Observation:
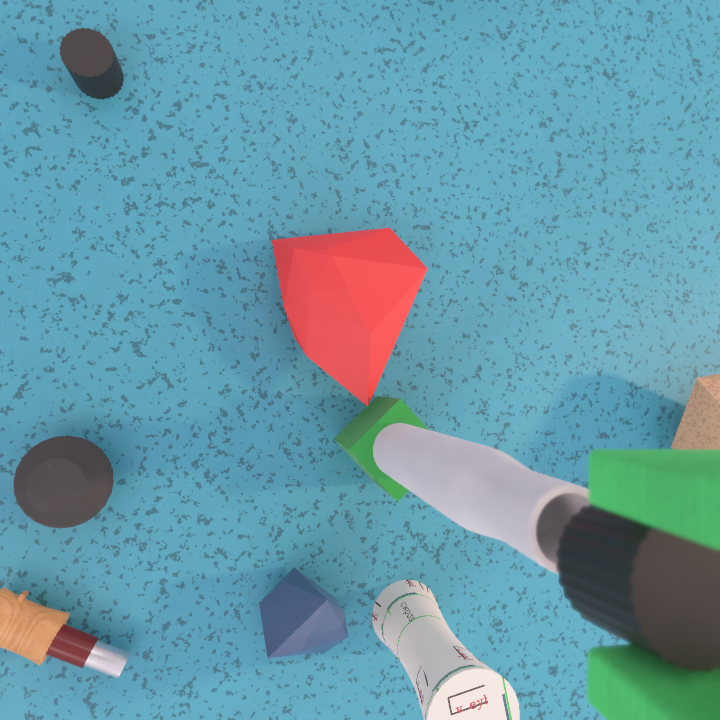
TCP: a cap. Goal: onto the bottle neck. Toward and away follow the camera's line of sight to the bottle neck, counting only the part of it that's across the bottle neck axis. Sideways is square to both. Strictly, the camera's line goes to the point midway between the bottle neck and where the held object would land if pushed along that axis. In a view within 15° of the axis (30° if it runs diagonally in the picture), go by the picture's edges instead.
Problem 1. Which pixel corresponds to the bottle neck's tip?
[569, 529]
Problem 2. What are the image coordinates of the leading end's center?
[612, 562]
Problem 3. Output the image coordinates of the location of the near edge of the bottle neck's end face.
[532, 511]
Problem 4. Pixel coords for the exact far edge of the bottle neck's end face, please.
[605, 547]
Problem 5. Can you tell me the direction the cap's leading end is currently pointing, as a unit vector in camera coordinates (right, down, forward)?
[-0.20, 0.16, 0.97]
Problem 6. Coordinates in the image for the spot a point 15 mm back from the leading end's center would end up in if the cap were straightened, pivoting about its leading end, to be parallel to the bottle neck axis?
[680, 597]
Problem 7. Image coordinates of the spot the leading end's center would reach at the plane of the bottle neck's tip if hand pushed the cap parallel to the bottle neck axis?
[577, 545]
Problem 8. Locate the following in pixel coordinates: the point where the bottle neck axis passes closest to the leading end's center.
[603, 545]
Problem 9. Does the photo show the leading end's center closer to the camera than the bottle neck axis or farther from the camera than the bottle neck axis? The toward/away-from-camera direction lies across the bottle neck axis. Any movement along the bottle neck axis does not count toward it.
farther
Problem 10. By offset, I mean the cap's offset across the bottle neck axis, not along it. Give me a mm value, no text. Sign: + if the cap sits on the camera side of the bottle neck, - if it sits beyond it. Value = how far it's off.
-2.8
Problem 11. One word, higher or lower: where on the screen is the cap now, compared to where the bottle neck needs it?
lower
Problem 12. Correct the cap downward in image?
No
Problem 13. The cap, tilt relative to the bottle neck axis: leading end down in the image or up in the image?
down
